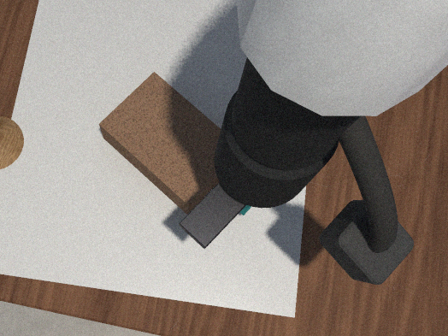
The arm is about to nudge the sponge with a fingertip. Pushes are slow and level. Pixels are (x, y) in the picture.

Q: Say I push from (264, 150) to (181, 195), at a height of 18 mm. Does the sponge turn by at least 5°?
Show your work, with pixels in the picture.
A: In the picture, it goes mostly left.
The center of mass is at (170, 143).
The push's line passes below the center of mass.
Pushing left, below the center of mass, turns it clockwise.
Answer: Yes
